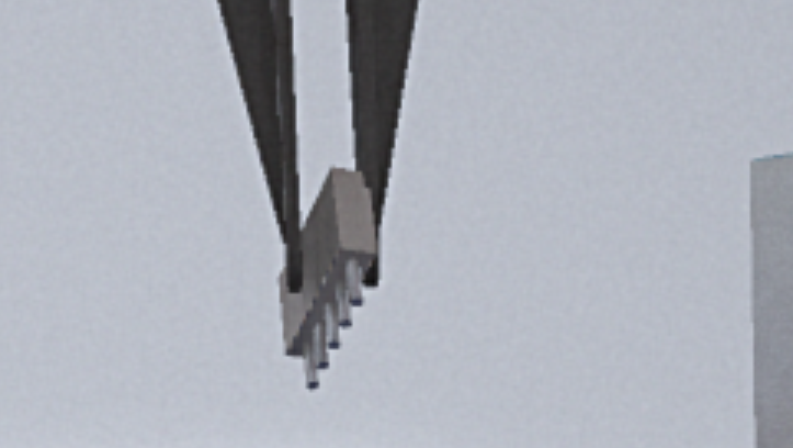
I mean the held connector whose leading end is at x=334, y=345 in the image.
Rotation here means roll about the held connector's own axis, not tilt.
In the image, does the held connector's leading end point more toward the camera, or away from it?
toward
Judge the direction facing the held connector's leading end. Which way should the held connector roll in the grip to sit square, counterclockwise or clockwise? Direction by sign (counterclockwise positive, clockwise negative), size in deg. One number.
18
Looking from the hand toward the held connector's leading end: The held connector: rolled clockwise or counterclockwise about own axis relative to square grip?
counterclockwise
